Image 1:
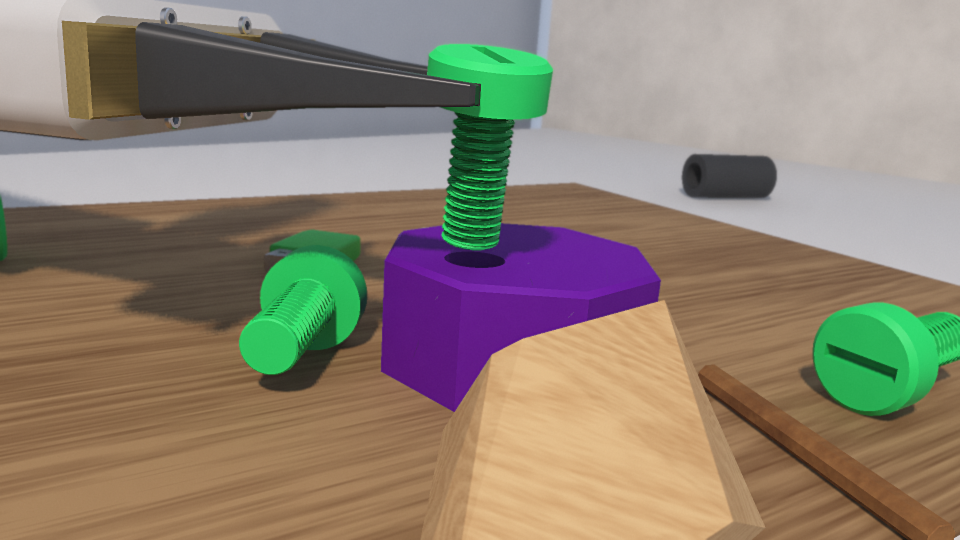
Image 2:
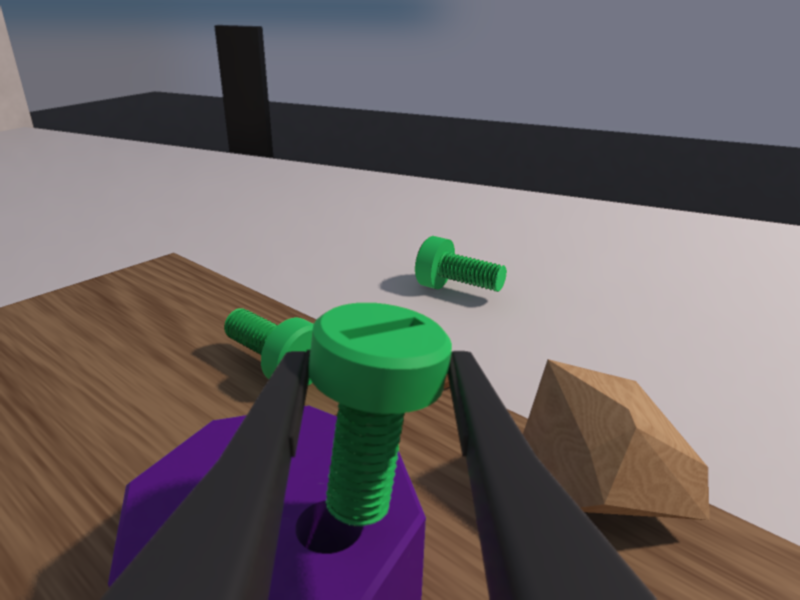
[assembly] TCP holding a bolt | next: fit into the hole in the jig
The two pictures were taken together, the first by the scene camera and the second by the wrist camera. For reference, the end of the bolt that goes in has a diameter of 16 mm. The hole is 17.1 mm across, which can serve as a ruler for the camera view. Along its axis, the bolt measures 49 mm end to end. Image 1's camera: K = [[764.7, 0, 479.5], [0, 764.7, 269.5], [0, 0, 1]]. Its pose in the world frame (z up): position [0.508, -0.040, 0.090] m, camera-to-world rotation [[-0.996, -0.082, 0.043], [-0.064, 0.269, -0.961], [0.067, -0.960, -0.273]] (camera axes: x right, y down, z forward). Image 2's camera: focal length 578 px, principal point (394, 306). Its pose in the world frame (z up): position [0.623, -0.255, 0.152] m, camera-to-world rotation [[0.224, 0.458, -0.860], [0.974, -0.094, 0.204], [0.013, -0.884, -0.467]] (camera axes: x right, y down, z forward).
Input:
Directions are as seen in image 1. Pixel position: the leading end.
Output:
(470, 239)

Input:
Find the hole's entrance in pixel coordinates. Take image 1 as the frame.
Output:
(474, 259)

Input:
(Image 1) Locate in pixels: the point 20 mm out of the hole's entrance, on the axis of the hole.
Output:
(479, 188)

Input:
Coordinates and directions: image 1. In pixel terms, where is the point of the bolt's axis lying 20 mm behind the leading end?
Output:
(478, 167)

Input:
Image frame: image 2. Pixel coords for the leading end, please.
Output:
(356, 503)

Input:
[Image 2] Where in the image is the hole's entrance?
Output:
(329, 525)

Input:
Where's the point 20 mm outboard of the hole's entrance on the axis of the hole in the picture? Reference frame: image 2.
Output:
(326, 465)

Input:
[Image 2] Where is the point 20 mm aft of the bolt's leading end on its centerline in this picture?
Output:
(367, 437)

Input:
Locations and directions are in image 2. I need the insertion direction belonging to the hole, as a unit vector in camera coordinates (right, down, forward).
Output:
[-0.01, 0.88, 0.47]

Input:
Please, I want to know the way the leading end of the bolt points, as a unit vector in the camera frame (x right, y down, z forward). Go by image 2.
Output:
[-0.15, 0.91, 0.38]

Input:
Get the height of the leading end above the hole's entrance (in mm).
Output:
7

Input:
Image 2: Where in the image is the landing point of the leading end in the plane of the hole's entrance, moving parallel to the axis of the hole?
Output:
(357, 524)

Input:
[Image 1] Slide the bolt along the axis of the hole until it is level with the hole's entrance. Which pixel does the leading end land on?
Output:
(468, 265)

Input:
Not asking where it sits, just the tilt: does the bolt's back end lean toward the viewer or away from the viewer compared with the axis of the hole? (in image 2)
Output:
away

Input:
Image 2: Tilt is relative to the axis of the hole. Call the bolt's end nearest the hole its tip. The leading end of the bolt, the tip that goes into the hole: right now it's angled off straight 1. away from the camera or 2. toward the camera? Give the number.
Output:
2

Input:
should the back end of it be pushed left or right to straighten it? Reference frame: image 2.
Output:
left

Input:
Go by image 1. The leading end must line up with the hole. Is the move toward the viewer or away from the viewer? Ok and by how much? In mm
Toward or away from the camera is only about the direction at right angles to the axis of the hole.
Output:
7 mm away

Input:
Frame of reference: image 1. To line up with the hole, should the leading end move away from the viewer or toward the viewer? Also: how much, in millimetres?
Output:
7 mm away

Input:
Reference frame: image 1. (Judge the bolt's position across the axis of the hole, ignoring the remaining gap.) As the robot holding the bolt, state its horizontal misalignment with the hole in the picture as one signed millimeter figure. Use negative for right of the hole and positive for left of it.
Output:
+2 mm

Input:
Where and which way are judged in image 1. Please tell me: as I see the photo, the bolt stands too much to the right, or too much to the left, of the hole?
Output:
Too much to the left
